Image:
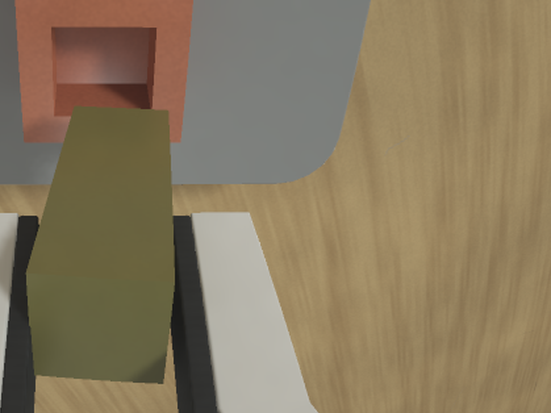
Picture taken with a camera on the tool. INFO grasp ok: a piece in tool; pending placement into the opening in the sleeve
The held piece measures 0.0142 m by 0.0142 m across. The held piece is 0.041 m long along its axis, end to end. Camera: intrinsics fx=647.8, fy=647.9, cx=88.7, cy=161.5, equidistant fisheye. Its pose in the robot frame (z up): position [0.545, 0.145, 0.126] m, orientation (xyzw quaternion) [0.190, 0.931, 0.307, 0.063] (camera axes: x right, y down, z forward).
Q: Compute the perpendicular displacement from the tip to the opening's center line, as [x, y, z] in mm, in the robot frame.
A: [-1.1, -8.9, 0.0]
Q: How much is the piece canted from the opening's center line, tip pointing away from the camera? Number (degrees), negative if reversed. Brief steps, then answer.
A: If it were straight, the piece would be seen about 36° from end-on
It's seen about 27° from end-on
Its rear end leans 36 - 27 = 9° toward the camera, so its tip points away from the camera
Final answer: 9
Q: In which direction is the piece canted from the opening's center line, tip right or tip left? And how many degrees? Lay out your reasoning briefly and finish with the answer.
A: Tip at (120, 150)
30 mm back along its center line: (106, 267)
If it were straight, that would be at (129, 296)
The difference has a component of 21.1 px left
At about 8.53 px/mm, that's 21.1 / 8.53 = 2.5 mm
Its rear end leans asin(2.5 / 30) = 5° that way, so its tip points right
Final answer: 5° right
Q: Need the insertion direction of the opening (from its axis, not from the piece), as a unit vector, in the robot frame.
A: [0.00, 0.00, -1.00]
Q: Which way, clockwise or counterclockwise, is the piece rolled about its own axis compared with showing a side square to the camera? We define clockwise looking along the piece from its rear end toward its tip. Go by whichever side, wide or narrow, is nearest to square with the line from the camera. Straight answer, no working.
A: counterclockwise
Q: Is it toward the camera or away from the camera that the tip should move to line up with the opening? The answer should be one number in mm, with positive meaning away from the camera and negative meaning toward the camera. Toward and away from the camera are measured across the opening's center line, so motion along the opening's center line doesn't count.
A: -8.7
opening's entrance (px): (103, 73)
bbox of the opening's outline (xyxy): [51, 27, 156, 116]
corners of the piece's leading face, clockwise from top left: (74, 105), (168, 110), (163, 192), (74, 187)
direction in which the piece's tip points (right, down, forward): [0.09, -0.46, 0.88]
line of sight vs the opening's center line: 29°
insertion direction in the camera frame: [0.00, -0.59, 0.80]
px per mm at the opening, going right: 6.3
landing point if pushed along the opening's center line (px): (117, 118)
